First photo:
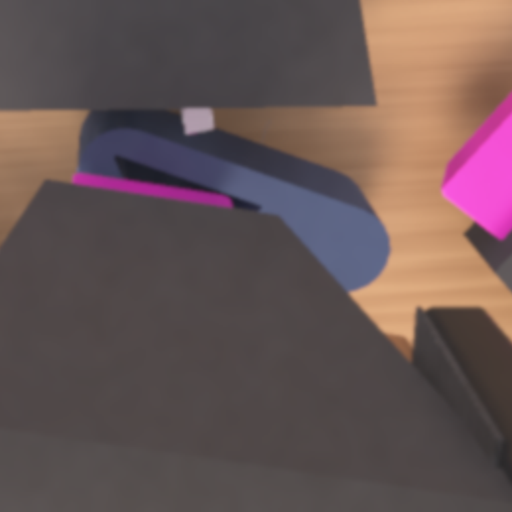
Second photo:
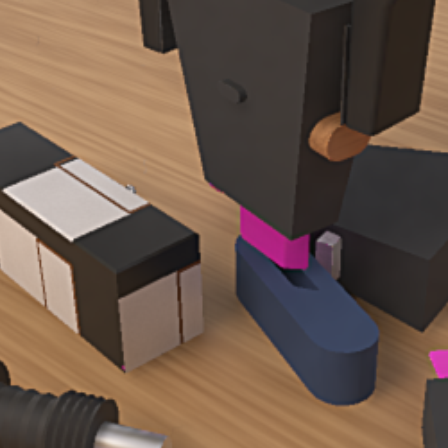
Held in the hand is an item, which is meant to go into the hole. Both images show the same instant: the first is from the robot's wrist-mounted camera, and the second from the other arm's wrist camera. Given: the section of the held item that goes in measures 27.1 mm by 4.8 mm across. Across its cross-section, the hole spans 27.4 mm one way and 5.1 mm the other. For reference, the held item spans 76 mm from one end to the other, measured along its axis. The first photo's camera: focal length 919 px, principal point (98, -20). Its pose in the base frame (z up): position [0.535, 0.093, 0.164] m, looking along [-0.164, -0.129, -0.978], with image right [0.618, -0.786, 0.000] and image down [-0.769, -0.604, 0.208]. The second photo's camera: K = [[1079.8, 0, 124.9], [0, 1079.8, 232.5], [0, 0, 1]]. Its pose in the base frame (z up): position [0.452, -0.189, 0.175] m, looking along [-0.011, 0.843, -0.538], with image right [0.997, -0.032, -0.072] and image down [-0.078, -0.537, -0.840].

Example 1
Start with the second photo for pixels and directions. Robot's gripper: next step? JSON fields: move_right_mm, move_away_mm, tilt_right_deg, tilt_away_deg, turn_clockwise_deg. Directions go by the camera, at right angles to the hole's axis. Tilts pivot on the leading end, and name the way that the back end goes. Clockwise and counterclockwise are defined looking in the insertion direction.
{"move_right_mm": 4.3, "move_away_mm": -4.3, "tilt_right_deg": 0, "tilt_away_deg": 0, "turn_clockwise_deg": 11}
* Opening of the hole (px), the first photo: (184, 193)
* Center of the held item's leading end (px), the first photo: (149, 196)
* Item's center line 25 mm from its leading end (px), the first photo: (158, 272)
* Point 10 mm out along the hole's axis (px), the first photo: (189, 220)
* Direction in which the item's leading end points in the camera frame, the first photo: [0.00, -0.21, 0.98]
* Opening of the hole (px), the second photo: (285, 264)
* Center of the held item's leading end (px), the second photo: (268, 249)
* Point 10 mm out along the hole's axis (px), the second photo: (285, 231)
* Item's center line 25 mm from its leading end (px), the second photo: (268, 165)
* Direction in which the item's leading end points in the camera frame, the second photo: [0.07, 0.84, 0.54]
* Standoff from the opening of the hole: 2 mm
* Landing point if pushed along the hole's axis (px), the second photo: (268, 254)
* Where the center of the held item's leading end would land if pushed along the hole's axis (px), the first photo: (148, 192)
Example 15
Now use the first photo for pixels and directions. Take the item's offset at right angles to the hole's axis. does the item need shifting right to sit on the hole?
yes
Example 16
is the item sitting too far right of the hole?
no
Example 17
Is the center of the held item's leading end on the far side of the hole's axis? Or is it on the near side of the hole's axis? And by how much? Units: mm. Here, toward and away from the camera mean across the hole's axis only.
1 mm to the near side
